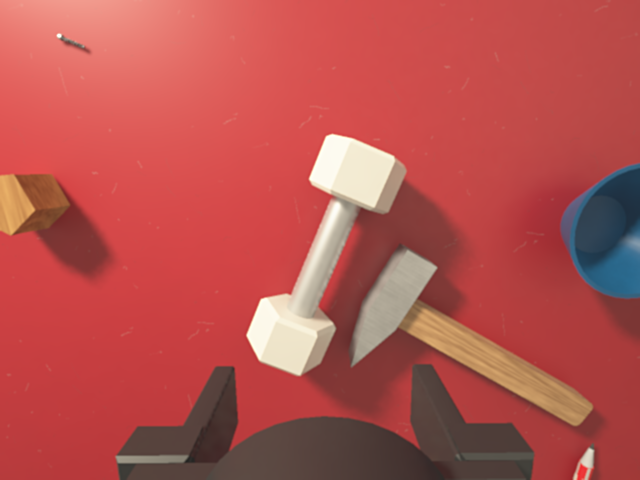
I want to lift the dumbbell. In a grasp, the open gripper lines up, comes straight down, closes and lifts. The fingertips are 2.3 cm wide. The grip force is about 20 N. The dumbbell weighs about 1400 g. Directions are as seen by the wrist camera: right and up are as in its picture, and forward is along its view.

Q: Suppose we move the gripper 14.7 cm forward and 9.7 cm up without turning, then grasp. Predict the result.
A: A finger hits the dumbbell on the way in.

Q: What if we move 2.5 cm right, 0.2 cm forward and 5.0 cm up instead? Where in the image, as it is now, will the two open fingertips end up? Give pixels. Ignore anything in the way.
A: [307, 253] and [476, 251]

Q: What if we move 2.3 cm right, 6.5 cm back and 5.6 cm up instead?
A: [280, 238] and [633, 234]

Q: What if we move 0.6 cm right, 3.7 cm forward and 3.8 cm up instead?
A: [270, 276] and [403, 274]
